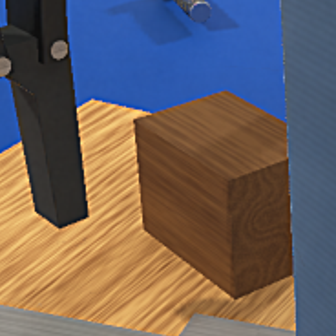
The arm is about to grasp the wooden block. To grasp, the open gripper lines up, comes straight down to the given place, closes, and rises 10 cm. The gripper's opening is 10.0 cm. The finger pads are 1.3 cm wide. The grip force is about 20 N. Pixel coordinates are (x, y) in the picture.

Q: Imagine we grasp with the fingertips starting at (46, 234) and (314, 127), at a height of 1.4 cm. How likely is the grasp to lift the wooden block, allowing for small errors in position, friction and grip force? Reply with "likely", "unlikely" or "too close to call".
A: likely
